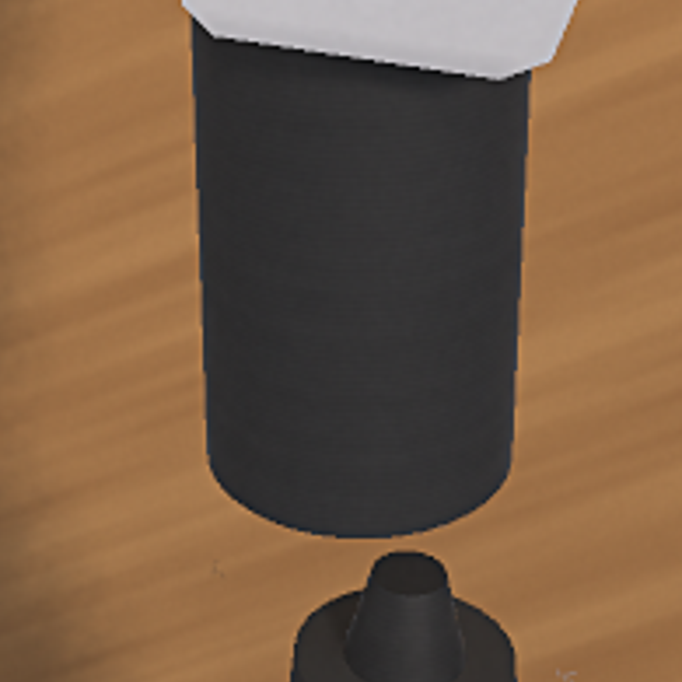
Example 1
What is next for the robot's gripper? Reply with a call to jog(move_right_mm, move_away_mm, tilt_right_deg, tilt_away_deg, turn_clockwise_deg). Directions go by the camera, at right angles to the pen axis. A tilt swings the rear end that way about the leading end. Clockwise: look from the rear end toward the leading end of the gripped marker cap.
jog(3.2, -3.1, 2, 0, 0)
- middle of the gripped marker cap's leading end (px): (358, 453)
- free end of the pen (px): (409, 572)
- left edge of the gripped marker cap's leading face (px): (208, 448)
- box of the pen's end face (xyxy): [371, 550, 447, 595]
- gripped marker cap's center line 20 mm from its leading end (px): (359, 135)
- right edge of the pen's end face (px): (447, 575)
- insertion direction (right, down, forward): [0.03, 0.88, 0.48]
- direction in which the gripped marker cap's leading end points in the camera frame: [0.06, 0.87, 0.48]
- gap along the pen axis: 5.9 mm
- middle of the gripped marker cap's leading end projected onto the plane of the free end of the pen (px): (354, 537)
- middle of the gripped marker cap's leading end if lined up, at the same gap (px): (414, 486)
